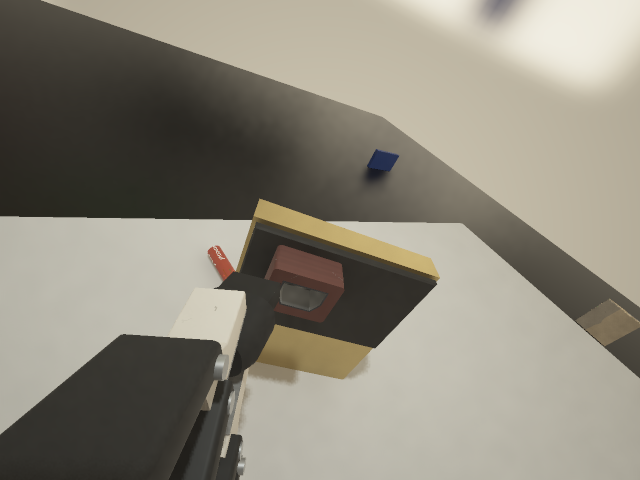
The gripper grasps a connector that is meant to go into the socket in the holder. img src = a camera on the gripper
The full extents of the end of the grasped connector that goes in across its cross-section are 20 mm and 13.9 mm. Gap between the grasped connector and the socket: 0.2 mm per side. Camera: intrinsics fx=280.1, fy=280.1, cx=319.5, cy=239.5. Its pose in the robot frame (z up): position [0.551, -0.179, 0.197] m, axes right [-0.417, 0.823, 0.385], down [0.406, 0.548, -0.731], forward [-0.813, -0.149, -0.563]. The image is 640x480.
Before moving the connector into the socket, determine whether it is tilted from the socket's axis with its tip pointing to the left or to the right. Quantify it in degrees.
right, 15°

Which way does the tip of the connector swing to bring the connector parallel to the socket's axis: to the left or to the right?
left

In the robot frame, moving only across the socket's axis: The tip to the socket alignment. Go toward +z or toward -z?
-z

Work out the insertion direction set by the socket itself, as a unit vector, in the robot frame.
[-0.89, -0.45, 0.00]

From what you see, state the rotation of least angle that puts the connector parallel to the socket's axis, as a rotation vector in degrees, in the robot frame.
[-3, 5, 17]

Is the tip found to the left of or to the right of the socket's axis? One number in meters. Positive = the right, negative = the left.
-0.0191

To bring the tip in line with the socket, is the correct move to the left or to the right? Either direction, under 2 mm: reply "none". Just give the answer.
right

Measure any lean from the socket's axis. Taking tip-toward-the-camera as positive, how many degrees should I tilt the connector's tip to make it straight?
10 degrees

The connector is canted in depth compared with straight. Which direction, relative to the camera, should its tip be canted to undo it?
Toward the camera

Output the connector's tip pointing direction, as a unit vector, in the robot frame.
[-0.98, -0.17, -0.10]

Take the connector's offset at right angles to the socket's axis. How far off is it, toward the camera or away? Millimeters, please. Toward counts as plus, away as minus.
+11.7 mm

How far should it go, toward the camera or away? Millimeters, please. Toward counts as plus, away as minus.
-11.7 mm

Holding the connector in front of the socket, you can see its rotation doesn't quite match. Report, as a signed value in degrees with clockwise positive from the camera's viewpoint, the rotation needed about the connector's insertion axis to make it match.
+17 degrees

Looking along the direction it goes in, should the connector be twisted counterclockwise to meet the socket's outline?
No.
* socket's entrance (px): (300, 298)
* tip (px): (256, 290)
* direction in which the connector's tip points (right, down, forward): [0.23, -0.42, 0.88]
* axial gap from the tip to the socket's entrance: 0.0091 m
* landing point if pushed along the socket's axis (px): (260, 274)
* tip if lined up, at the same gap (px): (299, 314)
